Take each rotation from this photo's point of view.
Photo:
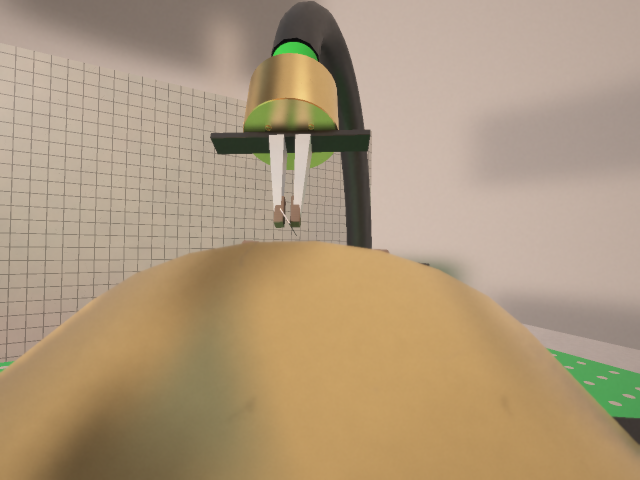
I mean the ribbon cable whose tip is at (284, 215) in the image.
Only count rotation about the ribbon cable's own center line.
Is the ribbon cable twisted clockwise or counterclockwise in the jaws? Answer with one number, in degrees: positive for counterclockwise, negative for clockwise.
32
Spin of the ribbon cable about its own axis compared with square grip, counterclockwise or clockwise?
counterclockwise
